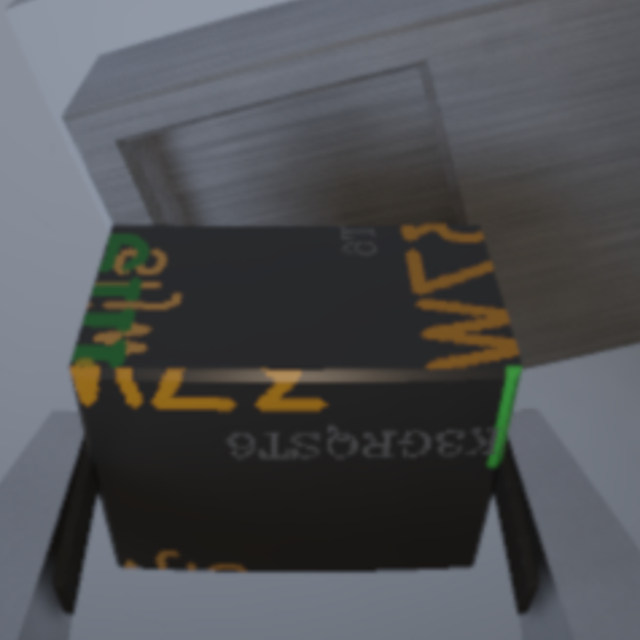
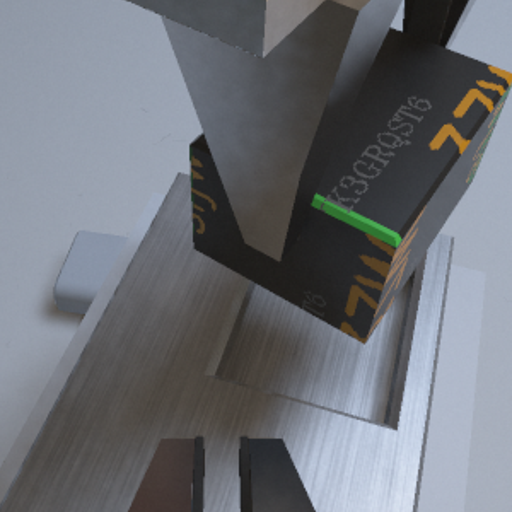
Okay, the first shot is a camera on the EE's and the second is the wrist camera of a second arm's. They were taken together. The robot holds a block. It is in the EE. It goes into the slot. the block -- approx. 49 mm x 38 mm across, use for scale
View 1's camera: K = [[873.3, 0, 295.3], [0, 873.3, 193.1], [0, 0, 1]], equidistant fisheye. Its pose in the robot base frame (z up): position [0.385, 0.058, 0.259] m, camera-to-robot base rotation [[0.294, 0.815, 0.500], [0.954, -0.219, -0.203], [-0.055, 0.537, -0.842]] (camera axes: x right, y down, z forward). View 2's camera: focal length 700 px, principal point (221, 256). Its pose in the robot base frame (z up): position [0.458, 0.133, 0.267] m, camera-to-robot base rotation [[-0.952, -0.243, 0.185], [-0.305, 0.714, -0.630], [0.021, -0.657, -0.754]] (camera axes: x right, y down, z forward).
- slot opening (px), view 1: (303, 207)
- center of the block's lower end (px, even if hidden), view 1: (295, 331)
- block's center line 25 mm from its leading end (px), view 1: (295, 461)
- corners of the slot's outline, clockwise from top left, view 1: (128, 146), (419, 72), (466, 264), (207, 317)
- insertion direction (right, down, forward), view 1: [0.06, -0.54, 0.84]
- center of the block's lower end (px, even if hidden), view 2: (337, 216)
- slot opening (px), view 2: (324, 307)
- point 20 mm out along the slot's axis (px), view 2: (336, 252)
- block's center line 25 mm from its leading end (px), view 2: (356, 124)
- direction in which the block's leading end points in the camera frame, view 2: [-0.01, 0.61, 0.79]
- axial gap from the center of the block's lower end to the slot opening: 30.7 mm
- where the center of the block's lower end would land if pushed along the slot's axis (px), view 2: (319, 306)
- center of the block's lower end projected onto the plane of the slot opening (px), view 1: (305, 213)

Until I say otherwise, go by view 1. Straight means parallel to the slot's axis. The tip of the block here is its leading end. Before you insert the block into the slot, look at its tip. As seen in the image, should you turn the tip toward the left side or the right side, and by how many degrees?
The right side, 3 degrees

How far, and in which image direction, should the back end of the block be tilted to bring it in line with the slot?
3° to the left

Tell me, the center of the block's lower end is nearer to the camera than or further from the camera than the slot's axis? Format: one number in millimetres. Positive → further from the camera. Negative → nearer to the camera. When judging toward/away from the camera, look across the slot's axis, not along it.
1.2

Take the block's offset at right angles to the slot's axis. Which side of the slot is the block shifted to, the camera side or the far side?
The far side, 1.2 mm.

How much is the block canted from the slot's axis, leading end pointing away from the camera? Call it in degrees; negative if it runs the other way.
1

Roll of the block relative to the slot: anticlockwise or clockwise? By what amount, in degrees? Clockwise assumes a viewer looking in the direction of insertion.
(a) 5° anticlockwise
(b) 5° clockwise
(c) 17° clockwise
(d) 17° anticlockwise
c

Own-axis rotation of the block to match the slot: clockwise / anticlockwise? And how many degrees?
anticlockwise, 17°
